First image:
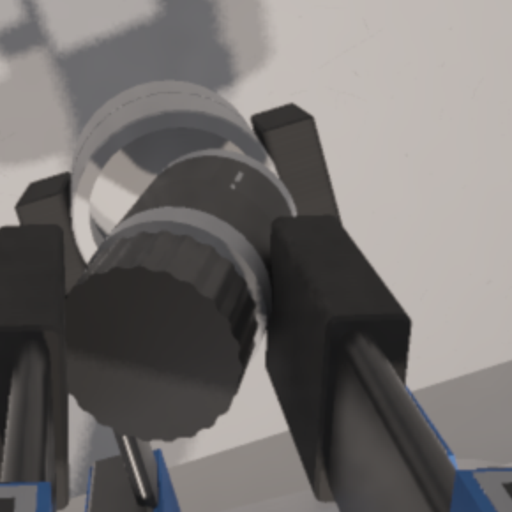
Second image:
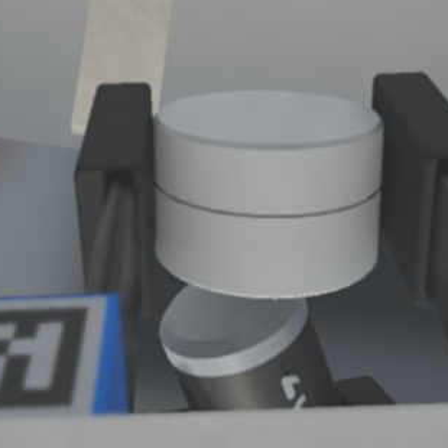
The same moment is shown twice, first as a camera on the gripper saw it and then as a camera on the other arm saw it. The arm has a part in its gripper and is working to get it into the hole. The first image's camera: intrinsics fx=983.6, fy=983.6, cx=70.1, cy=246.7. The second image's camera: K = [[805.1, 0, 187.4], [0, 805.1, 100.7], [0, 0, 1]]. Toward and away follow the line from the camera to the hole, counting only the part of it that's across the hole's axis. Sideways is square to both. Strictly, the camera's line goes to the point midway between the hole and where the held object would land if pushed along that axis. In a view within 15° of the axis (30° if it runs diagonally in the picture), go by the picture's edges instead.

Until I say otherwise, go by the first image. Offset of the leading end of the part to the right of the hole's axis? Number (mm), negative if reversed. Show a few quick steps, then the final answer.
Leading end at (220, 220), hole at (177, 213)
Gap along the axis ≈ 9.6 mm
Pushed straight in, it lands at (213, 201)
Its miss has a component of 37.5 px to the right
Scale that way ≈ 5.64 px/mm
Offset = 37.5 / 5.64 = 6.6 mm
Final answer: +6.6

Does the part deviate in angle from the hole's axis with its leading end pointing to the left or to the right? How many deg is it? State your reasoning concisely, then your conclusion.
Leading end at (220, 220)
30 mm back along its center line: (179, 294)
If it were straight, that would be at (251, 295)
The difference has a component of 68.0 px to the left
At about 7.1 px/mm, that's 68.0 / 7.1 = 9.6 mm
Its back end leans asin(9.6 / 30) = 19° that way, so its leading end points to the right
Final answer: Right, 19°
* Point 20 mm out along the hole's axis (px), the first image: (190, 256)
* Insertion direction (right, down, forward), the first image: [0.00, -0.37, 0.93]
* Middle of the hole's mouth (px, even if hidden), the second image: (264, 248)
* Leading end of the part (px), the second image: (226, 299)
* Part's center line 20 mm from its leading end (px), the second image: (260, 389)
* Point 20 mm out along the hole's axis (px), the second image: (263, 353)
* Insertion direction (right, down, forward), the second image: [-0.01, -0.97, -0.22]
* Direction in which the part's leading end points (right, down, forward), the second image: [-0.33, -0.90, -0.30]
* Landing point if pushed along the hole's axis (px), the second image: (226, 248)

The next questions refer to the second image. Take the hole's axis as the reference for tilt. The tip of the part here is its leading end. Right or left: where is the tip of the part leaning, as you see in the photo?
left

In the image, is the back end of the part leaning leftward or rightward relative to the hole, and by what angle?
Rightward, 18°

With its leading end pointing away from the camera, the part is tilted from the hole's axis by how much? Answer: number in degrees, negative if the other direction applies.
-7

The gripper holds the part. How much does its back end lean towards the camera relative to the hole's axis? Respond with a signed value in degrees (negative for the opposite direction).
-7
